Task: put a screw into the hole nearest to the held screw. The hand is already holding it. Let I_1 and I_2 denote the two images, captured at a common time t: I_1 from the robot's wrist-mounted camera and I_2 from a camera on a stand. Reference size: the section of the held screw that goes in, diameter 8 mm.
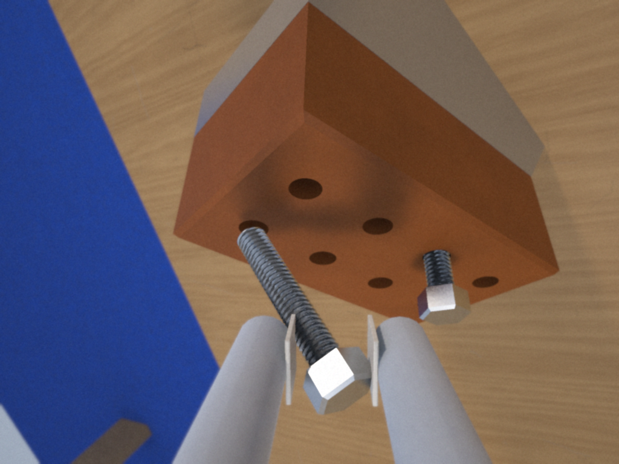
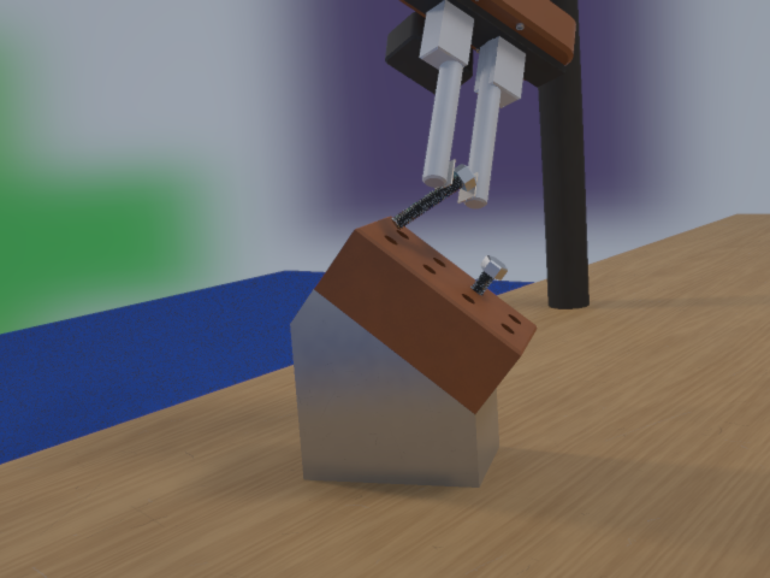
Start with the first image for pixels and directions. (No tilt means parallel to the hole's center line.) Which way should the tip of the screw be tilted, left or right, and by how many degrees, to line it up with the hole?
Right, 28 degrees

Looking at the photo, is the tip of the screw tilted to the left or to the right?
To the left.

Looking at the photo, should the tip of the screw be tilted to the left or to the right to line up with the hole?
To the right.

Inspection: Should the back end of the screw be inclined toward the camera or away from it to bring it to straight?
The back end should be inclined 15° away from the camera.

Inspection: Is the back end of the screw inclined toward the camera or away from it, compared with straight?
The back end is inclined 15° toward the camera.

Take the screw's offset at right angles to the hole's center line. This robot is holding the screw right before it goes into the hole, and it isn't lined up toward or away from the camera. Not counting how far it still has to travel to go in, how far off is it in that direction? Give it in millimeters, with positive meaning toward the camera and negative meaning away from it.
+6.4 mm

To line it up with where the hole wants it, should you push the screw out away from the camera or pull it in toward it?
Push out
